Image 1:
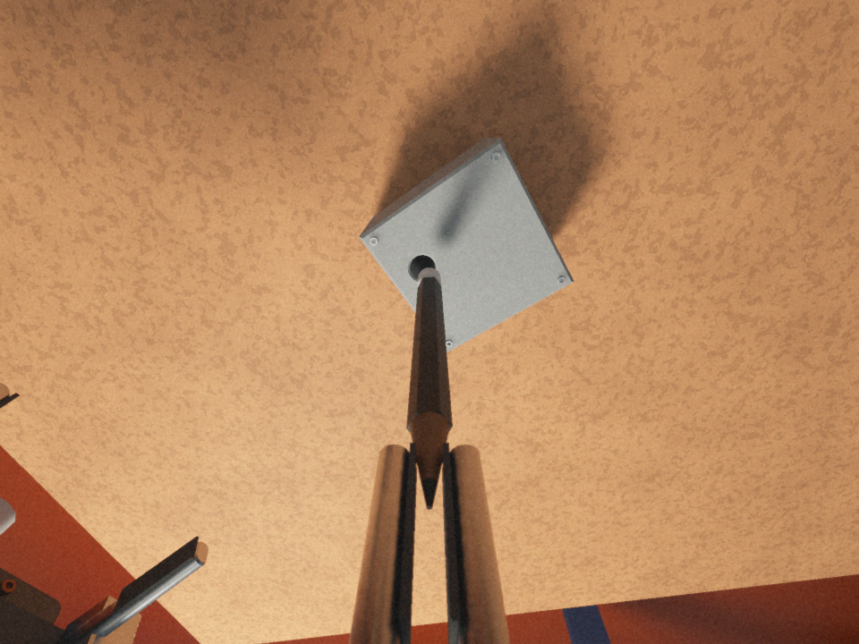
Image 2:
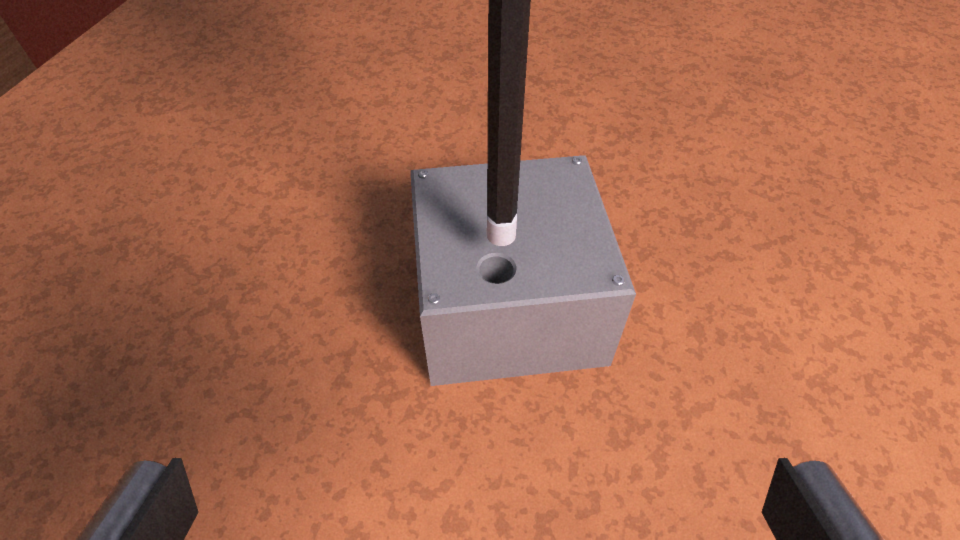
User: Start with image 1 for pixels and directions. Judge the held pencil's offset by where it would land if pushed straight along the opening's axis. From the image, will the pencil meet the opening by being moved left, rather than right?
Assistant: Yes

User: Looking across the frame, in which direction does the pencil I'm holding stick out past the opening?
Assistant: To the right.

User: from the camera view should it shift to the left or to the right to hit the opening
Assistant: to the left
